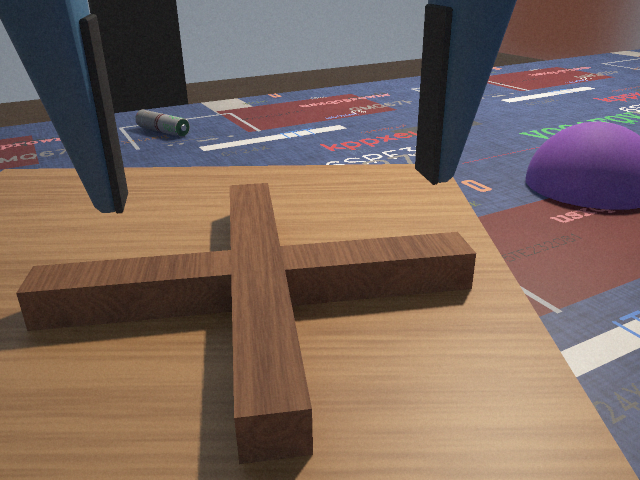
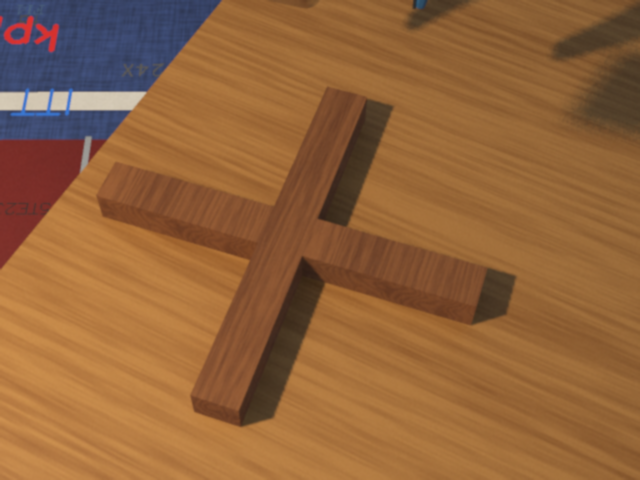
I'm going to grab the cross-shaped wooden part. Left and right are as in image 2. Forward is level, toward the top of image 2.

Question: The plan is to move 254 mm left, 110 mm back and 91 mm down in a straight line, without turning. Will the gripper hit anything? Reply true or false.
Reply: true
